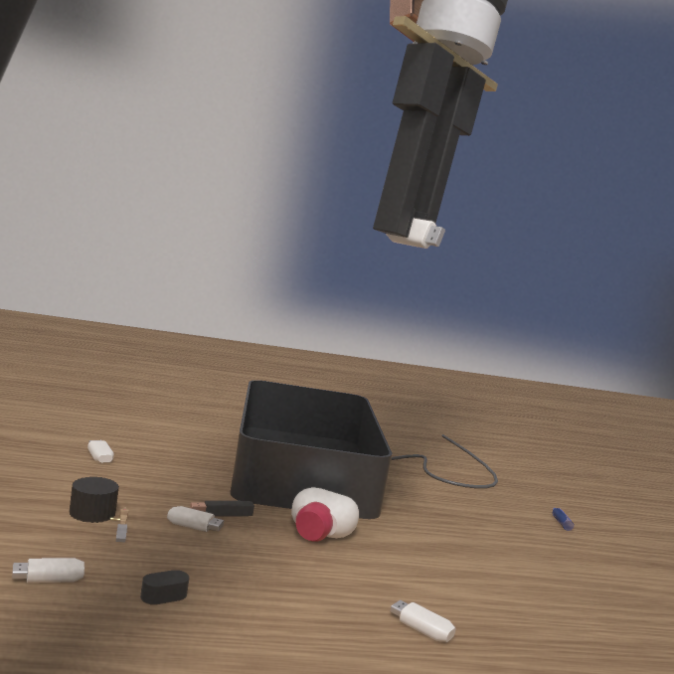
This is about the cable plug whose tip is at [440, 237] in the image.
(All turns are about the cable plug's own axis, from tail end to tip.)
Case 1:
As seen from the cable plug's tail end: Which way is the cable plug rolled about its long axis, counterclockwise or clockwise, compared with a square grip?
counterclockwise
